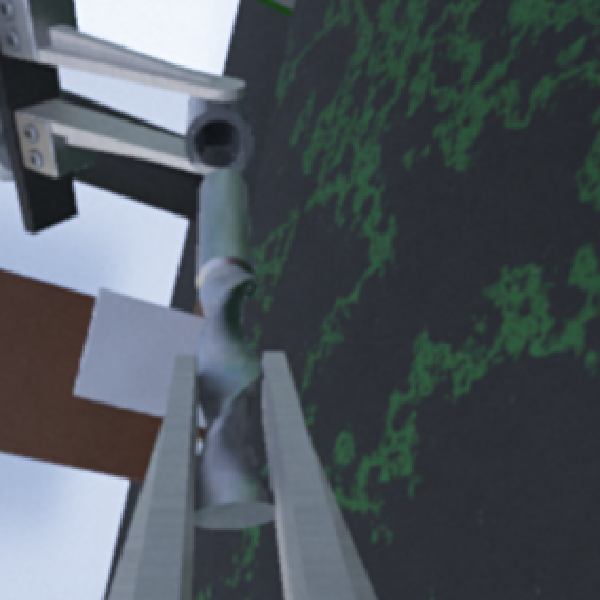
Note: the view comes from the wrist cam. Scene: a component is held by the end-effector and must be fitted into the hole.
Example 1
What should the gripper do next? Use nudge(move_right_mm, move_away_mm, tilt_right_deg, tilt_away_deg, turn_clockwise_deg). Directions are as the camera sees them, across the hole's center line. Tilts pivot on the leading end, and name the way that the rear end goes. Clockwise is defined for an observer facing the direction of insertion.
nudge(-0.7, -0.1, 0, 0, 0)
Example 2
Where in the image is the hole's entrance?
(218, 144)
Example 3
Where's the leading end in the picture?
(223, 190)
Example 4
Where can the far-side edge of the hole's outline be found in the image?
(219, 168)
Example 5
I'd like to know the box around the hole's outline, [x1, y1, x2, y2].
[195, 120, 242, 167]
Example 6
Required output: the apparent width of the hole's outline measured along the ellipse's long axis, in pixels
48
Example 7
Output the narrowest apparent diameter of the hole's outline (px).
47
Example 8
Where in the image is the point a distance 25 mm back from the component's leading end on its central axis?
(225, 244)
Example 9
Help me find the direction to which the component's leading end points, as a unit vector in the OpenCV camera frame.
[-0.02, -0.64, 0.77]
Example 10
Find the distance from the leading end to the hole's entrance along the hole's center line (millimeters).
27.3
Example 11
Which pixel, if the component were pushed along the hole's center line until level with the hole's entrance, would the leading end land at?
(221, 145)
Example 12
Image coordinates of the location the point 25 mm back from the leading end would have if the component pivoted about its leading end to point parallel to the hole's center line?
(225, 244)
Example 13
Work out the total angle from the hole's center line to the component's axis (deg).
0
